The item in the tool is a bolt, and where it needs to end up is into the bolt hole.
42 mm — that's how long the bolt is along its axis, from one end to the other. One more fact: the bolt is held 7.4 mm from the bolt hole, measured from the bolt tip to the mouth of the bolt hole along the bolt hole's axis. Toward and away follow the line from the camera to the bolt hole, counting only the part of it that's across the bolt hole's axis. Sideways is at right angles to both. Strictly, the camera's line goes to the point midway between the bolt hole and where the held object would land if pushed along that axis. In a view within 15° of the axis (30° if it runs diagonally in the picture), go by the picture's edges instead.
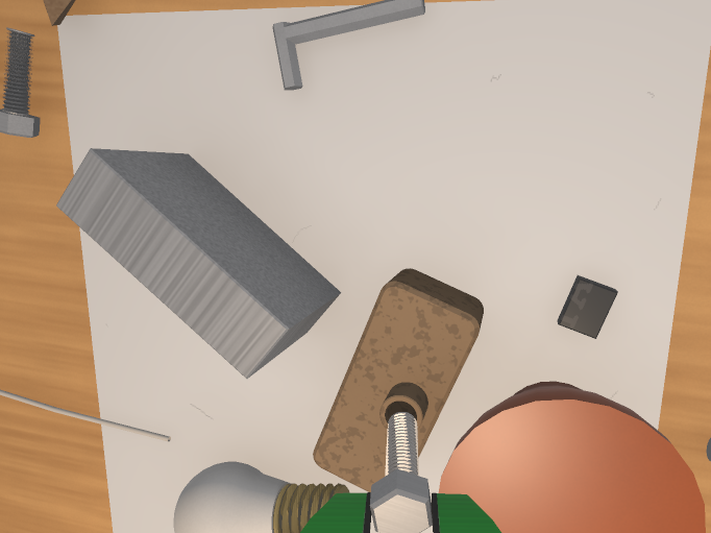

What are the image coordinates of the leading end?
(402, 423)

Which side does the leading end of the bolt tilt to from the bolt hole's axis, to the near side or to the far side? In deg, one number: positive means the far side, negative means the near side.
-4.0

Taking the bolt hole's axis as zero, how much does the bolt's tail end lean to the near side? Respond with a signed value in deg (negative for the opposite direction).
-4.0

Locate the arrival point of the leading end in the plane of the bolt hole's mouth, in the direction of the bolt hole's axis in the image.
(406, 413)

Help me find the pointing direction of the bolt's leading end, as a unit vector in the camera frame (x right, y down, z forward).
[0.00, -0.36, 0.93]

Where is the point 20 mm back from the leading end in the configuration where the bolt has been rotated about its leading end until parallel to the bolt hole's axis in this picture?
(389, 453)

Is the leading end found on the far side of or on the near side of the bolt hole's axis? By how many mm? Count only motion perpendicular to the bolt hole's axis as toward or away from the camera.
2 mm to the near side

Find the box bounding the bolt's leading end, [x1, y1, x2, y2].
[388, 411, 416, 435]

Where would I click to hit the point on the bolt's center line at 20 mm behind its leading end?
(402, 462)

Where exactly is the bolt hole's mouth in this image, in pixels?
(400, 416)

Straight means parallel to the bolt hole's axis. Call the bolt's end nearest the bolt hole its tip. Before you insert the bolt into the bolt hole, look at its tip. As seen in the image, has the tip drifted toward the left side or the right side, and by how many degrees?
The left side, 13.7 degrees
